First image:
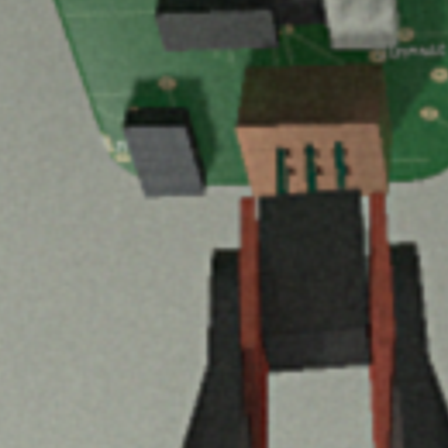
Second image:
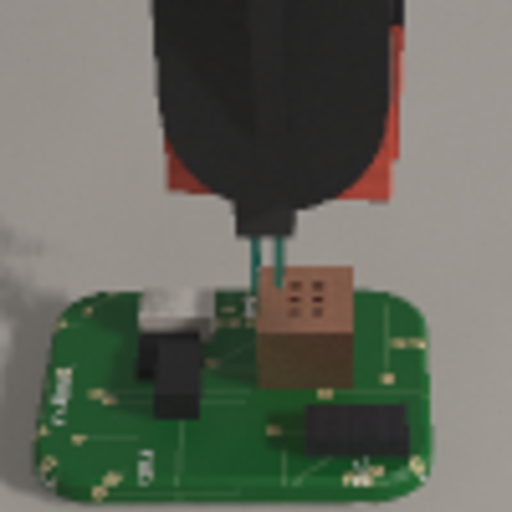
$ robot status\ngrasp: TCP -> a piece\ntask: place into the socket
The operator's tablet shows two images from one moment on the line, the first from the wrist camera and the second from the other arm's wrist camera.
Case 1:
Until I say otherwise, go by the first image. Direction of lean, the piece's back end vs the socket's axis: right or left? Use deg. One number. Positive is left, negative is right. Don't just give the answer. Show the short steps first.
Tip at x=311, y=155
20 mm back along its center line: x=317, y=347
If it were straight, that would be at x=291, y=348
The difference has a component of 25.8 px right
At about 12.49 px/mm, that's 25.8 / 12.49 = 2.1 mm
Its back end leans asin(2.1 / 20) = 6° that way, so its tip points left
=> -6
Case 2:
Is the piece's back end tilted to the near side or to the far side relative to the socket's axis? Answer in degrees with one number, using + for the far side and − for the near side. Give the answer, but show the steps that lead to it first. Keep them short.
If it were straight, the piece would be seen about 51° from end-on
It's seen about 50° from end-on
Its back end leans 51 - 50 = 1° to the near side, so its tip points to the far side
=> -1
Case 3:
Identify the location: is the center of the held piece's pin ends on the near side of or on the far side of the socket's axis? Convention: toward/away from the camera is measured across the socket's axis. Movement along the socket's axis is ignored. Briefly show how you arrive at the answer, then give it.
The first image: tip at x=311, y=155, socket at x=313, y=162
The second image: tip at x=268, y=275, socket at x=305, y=298
Let g be the gap along the axis, d the offset away from the first image's camera, and s the offset to the right in the first image
s ≈ -0.3 mm
In the first image it looks -0.5 mm out along the axis: 0.78 g + 0.63 d = -0.5
In the second image it looks -3.9 mm across the axis (right is positive): 0.98 d + 0.21 s = -3.9
Solving: g = 2.5 mm, d = -3.9 mm
=> Near side
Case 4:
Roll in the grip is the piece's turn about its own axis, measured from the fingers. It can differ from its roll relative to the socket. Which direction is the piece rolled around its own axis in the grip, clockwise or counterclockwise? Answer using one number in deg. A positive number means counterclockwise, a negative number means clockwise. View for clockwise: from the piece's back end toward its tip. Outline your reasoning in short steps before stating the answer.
Across its tip, its midline runs from x=277, y=158 to x=344, y=152
Square in the fingers, that would run from x=277, y=156 to x=344, y=154
So it's rolled about 5° counterclockwise
=> 5
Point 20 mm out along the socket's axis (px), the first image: x=294, y=348
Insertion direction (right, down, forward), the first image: [0.09, -0.80, 0.59]
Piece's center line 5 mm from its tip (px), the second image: x=267, y=232
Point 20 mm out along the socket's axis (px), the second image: x=303, y=130
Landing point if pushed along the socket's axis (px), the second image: x=268, y=295
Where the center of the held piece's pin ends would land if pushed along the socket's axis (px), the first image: x=313, y=133
